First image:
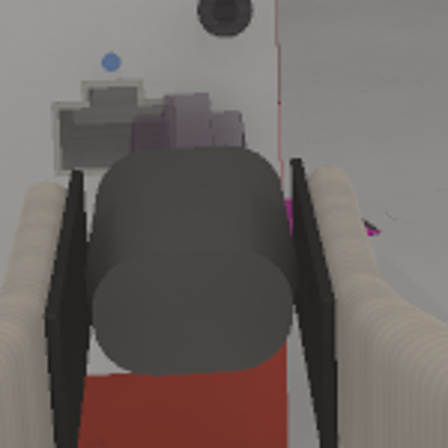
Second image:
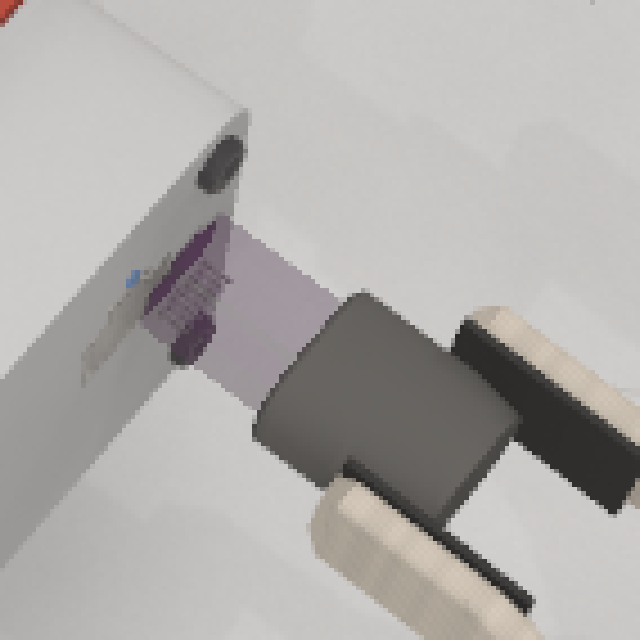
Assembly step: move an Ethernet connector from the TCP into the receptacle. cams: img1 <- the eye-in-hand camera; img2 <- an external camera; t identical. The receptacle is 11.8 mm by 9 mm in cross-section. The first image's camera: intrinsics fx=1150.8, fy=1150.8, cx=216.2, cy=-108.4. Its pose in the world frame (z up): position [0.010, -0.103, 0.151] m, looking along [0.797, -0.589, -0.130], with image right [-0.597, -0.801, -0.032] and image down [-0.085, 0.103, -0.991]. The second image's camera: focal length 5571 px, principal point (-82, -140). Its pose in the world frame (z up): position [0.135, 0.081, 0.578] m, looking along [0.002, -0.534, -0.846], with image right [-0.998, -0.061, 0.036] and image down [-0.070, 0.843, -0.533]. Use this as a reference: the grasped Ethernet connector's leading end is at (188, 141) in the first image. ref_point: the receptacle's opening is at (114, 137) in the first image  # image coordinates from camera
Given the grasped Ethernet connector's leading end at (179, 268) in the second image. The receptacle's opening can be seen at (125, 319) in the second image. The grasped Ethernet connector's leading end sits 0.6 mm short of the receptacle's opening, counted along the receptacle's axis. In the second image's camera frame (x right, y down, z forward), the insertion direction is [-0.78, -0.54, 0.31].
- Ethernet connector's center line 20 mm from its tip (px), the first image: (190, 227)
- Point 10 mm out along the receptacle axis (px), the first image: (109, 171)
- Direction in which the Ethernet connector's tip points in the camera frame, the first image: [-0.04, -0.18, 0.98]
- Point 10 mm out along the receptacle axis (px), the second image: (209, 379)
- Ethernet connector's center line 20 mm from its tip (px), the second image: (348, 392)
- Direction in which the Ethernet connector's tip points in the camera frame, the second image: [-0.78, -0.57, 0.26]
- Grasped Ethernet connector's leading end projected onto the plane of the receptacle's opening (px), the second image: (175, 265)
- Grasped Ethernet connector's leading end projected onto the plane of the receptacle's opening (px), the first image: (188, 139)
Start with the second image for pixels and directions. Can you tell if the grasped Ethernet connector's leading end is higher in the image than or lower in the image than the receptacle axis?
Higher
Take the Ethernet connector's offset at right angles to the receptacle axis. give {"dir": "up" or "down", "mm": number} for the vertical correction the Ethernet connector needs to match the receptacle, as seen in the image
{"dir": "down", "mm": 7}
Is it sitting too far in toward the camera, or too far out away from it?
Too far out away from it
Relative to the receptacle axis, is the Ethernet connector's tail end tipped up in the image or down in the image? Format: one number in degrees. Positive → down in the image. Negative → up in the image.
1.3
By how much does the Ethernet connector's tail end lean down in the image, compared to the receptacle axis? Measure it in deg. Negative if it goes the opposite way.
1.3
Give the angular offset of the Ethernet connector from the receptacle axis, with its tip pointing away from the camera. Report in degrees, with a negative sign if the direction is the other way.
-2.8
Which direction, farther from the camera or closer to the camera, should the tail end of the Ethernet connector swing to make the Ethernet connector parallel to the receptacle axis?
Closer
